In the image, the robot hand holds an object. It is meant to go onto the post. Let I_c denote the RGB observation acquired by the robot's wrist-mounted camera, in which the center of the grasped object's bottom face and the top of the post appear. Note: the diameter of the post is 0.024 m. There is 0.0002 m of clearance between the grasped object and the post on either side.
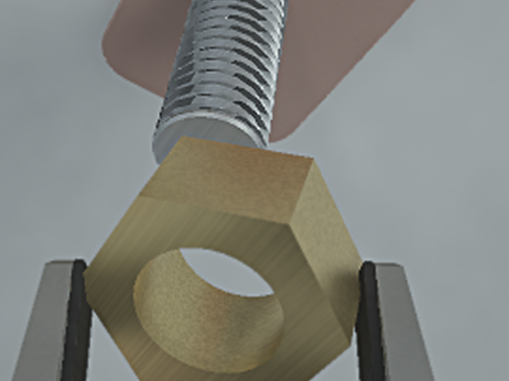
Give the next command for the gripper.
Tilt the object's rear end 10.2° right and 15.5° away from the camera, pivoting on its leading end. Move the object 8.9 mm left and 2.6 mm away from the camera. Then push it straight on.
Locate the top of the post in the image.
(207, 157)
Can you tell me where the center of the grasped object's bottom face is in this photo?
(240, 241)
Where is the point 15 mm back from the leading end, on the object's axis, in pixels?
(216, 292)
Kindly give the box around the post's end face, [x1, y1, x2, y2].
[154, 116, 261, 194]
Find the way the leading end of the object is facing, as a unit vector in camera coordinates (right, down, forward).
[0.29, -0.51, 0.81]
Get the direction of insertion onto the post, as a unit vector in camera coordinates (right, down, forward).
[0.15, -0.75, 0.65]
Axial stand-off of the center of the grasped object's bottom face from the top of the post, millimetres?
21.5 mm
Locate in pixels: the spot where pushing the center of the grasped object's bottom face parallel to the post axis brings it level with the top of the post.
(253, 156)
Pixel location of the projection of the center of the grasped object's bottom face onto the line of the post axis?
(189, 241)
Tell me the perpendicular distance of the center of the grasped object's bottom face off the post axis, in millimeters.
9.3
